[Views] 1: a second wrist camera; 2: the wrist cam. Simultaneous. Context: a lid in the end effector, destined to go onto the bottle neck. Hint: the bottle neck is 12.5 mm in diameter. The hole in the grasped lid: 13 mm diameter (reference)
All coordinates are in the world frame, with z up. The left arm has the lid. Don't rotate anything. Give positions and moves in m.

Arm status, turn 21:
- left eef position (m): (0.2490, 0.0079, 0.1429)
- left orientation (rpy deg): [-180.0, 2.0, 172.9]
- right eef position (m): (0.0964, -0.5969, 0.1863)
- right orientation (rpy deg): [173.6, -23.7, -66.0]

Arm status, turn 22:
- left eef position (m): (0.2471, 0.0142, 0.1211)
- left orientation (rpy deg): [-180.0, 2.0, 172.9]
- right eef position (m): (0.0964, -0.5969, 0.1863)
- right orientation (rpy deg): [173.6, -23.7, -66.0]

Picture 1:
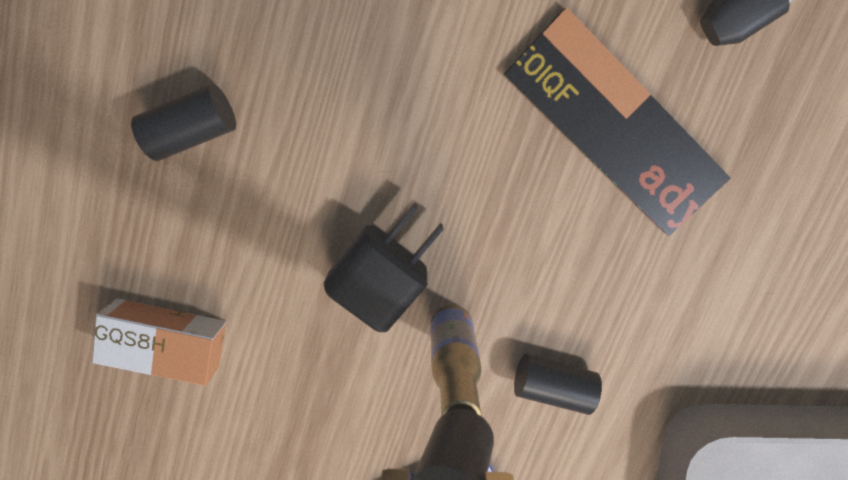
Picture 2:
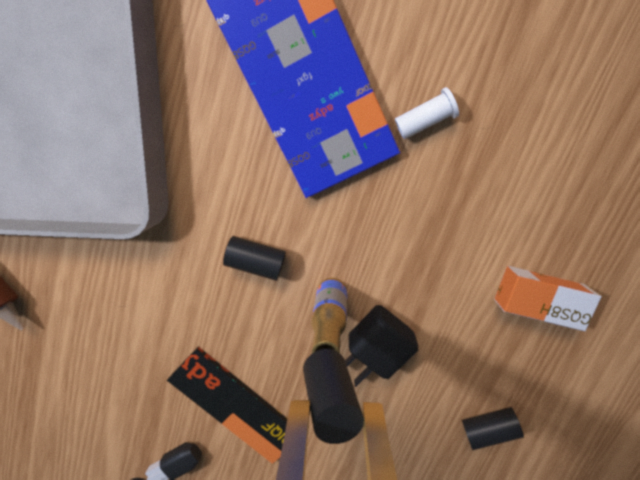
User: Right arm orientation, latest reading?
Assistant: [173.6, -23.7, -66.0]
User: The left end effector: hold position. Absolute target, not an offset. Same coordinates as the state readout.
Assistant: (0.2471, 0.0142, 0.1211)
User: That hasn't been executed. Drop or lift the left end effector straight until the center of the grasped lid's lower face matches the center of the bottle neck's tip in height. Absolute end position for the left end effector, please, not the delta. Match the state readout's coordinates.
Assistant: (0.2471, 0.0142, 0.1113)
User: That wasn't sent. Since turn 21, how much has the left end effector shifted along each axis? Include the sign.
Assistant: (-0.0019, 0.0063, -0.0218)
